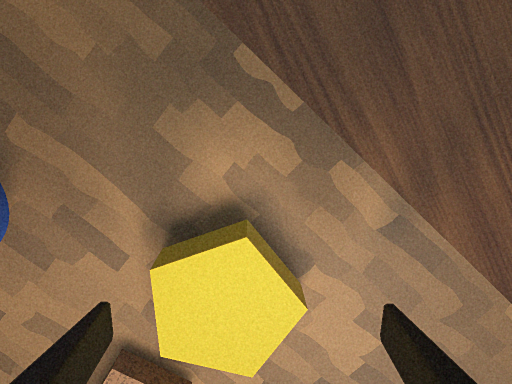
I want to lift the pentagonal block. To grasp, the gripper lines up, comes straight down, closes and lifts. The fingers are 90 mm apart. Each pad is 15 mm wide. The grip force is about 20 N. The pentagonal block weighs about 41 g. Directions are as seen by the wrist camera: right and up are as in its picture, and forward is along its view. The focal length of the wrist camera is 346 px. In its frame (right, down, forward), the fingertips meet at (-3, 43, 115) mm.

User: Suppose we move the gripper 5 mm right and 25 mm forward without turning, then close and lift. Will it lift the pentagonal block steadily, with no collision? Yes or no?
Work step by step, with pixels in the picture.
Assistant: Open fingertips: (150, 295) and (372, 296)
Their height above the table: 9 mm
Way in: clear.
The fingers overlap it by 10 mm from their tips.
Width at the pads: 57 mm
Once gripped, the pads press on it head-on.
Weight: about 41 g
Center of mass: (225, 298), 2 mm horizontally from the middle of where it's gripped
The pads can hold that.
Answer: Yes

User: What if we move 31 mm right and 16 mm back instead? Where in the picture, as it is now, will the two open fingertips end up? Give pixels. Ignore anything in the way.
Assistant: (197, 338) and (507, 340)

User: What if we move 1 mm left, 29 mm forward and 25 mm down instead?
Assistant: (138, 352) and (354, 353)

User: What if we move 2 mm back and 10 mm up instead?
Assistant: (109, 289) and (383, 291)
